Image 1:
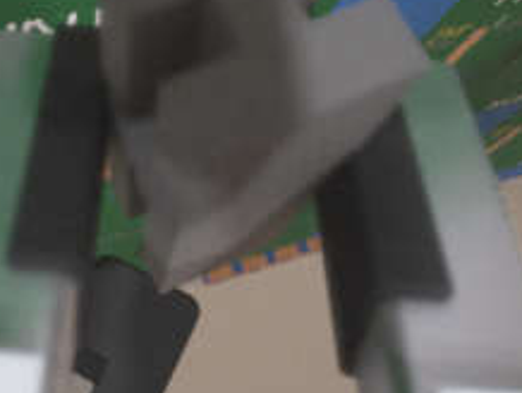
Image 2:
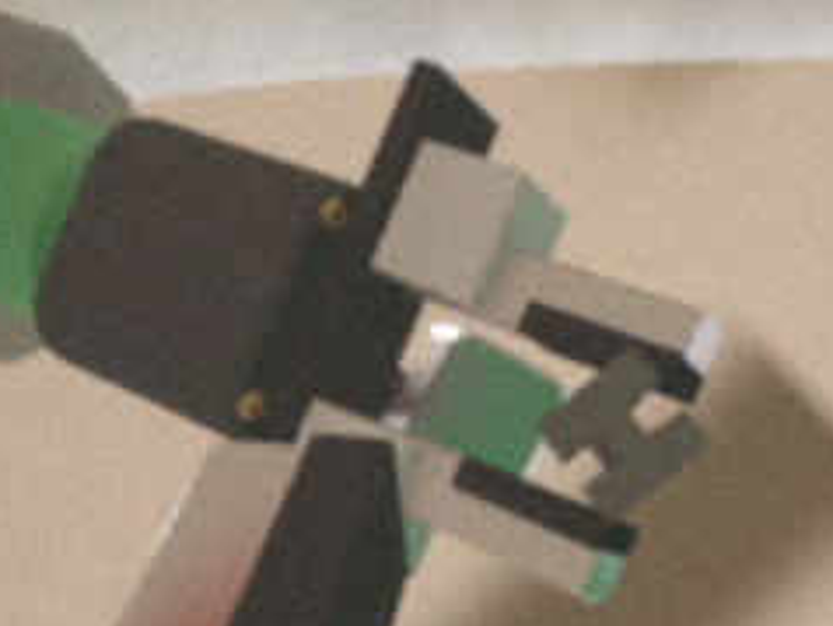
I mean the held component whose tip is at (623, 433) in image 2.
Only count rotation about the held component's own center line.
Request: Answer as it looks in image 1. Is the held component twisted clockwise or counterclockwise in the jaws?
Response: Counterclockwise
